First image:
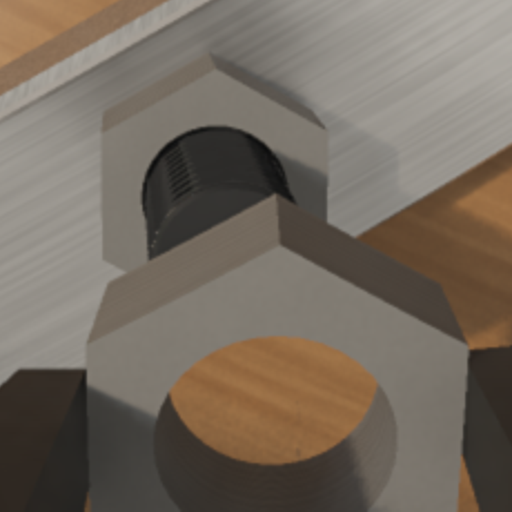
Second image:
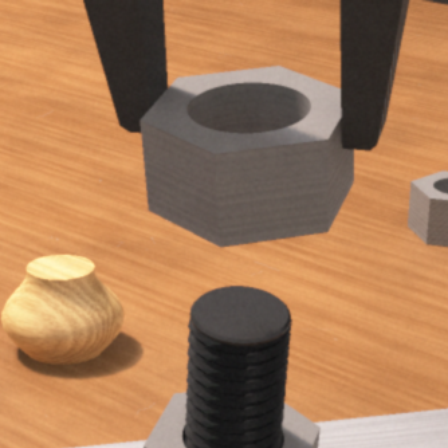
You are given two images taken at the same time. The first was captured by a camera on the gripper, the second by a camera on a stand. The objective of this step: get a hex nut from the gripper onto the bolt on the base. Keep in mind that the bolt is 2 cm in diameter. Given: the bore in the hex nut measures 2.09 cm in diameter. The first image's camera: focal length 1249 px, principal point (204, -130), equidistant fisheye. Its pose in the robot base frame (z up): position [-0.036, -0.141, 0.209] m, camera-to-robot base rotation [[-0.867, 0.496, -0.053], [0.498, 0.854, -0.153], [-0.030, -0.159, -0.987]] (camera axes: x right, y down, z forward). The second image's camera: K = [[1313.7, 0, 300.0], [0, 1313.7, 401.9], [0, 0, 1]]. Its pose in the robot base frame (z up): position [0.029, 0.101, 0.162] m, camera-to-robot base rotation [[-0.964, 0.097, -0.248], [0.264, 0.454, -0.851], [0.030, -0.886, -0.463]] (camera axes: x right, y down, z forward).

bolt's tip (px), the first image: (233, 263)
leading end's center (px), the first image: (272, 371)
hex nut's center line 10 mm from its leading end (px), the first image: (274, 413)
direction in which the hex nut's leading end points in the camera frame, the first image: [0.04, 0.00, 1.00]
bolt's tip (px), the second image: (240, 311)
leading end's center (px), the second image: (252, 197)
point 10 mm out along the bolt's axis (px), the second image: (243, 266)
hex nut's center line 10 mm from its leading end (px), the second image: (250, 145)
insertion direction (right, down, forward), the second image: [-0.08, 0.79, 0.61]
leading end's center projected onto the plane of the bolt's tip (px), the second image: (244, 322)
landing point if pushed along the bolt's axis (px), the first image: (247, 286)
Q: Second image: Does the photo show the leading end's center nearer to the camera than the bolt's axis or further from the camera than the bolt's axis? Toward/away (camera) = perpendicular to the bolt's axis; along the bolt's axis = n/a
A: nearer
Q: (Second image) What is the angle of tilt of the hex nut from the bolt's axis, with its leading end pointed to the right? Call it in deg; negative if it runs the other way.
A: 5
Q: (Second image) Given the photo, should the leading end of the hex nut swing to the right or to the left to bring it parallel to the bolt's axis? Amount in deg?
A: 5° left
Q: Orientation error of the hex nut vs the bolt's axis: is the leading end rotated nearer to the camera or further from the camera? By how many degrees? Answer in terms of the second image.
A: 2° nearer
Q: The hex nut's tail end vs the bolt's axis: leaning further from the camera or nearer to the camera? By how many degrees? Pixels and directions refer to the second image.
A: 2° further
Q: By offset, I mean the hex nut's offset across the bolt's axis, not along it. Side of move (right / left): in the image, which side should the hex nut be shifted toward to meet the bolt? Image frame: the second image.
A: Left
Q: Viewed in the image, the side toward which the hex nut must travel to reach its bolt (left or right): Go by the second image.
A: Left
